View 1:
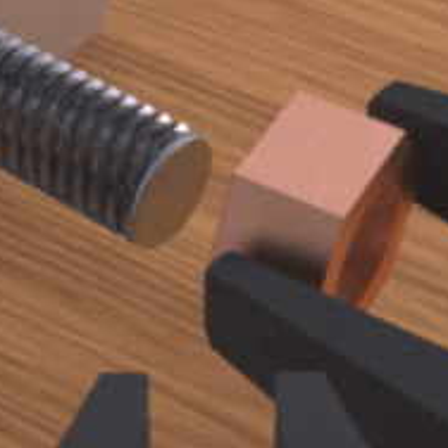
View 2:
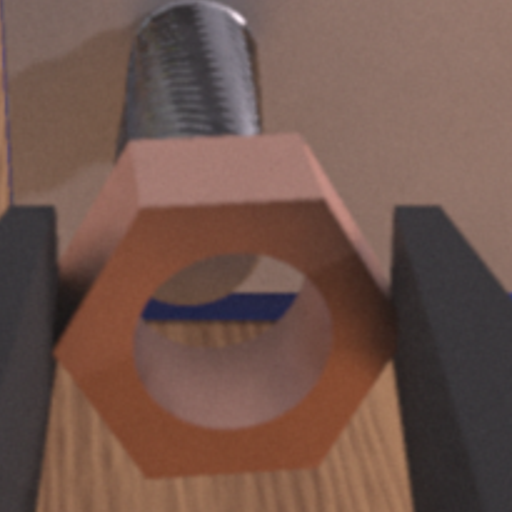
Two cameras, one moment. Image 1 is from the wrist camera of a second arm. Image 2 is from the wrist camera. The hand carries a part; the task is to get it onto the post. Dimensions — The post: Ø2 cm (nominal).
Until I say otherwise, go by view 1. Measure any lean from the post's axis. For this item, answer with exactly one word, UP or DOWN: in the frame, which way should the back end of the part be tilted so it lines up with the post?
DOWN
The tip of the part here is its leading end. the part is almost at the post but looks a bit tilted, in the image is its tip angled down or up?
its tip is angled down.
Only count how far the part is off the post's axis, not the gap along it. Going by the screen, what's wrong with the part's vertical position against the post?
It's high
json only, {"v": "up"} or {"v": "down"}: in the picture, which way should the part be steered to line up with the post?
{"v": "down"}
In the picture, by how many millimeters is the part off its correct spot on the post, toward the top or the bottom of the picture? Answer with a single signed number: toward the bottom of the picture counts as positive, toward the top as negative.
-4.5 mm
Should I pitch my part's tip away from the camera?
Yes.
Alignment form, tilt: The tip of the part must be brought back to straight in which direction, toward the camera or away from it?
The tip must be brought back 4° away from the camera.
